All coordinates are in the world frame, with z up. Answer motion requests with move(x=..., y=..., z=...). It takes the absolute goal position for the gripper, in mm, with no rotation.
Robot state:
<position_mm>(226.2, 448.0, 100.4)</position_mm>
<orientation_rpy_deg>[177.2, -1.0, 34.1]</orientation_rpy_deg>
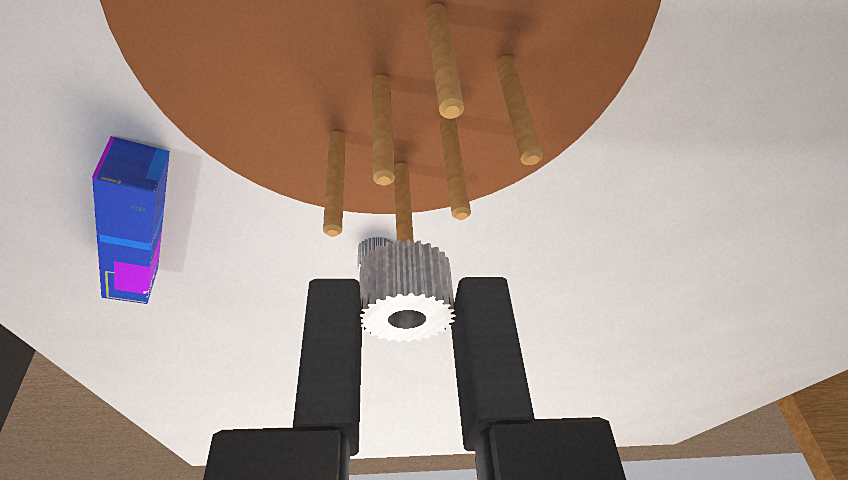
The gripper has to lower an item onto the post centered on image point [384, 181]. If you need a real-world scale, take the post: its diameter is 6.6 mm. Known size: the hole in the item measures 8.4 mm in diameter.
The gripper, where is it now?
(226.2, 448.0, 100.4)

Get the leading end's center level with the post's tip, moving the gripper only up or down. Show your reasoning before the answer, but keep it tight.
Now at (226.2, 448.0, 100.4)
Move by (0.0, 0.0, -38.5)
x: 226.2 + 0.0 = 226.2
y: 448.0 + 0.0 = 448.0
z: 100.4 - 38.5 = 61.9
So: move(x=226.2, y=448.0, z=61.9)

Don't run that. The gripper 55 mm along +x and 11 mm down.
move(x=281.2, y=448.0, z=89.4)
